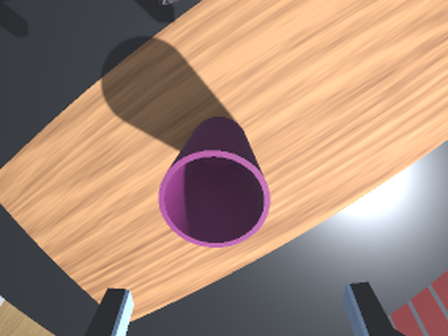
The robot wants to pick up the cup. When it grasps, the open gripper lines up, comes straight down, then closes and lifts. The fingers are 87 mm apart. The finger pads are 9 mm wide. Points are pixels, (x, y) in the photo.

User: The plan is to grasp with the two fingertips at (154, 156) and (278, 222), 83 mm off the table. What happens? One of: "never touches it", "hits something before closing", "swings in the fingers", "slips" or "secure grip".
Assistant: secure grip
